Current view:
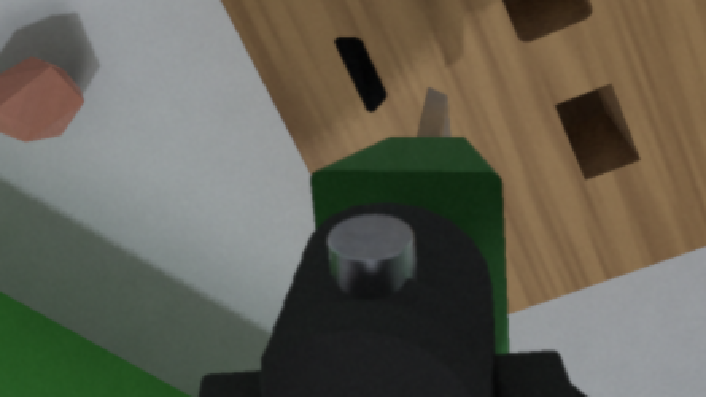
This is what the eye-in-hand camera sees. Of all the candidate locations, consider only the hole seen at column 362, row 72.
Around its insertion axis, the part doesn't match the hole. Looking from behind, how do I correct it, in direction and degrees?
Counter-clockwise by 19°
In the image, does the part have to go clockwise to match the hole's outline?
No.
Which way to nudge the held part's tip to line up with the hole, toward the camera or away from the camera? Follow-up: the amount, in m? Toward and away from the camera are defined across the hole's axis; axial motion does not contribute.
Toward, 0.0038 m
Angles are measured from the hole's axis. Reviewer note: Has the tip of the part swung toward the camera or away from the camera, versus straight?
The tip has swung 3° away from the camera.
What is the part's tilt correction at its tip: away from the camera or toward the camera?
The tip needs 3° toward the camera.
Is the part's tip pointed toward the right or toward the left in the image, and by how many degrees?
Toward the right, 11°
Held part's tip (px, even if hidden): [440, 127]
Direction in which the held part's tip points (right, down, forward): [0.24, -0.30, 0.92]
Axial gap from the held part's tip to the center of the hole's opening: 0.0180 m
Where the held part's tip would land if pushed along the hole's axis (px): [427, 81]
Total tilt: 11°
